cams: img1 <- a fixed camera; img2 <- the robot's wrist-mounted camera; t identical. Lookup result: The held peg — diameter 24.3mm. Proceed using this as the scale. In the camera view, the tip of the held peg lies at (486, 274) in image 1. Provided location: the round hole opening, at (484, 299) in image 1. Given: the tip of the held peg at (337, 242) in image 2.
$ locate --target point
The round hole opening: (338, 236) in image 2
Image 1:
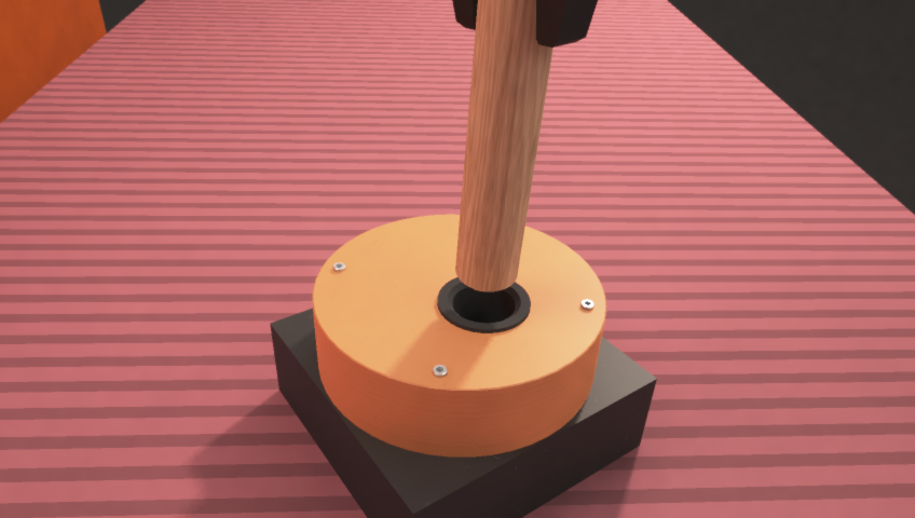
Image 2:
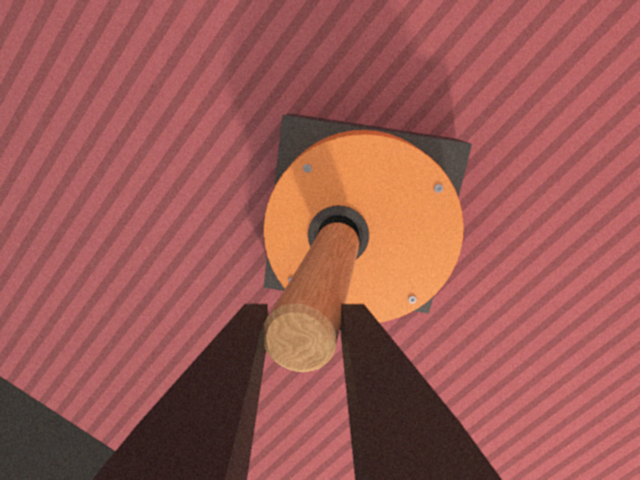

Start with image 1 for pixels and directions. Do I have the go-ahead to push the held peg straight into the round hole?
Not yet. Swing the held peg's tail end 2° to the left and 5° further from the camera, pivoting on its tip. Then slide it straight in.
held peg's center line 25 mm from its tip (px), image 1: (492, 223)
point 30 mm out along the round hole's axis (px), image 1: (488, 236)
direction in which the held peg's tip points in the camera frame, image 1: [-0.07, 0.77, 0.63]
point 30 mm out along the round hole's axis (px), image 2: (337, 253)
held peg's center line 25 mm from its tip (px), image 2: (332, 255)
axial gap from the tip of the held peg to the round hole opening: 12.3 mm
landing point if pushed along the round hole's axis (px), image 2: (338, 236)
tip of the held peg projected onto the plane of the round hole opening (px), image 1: (484, 299)
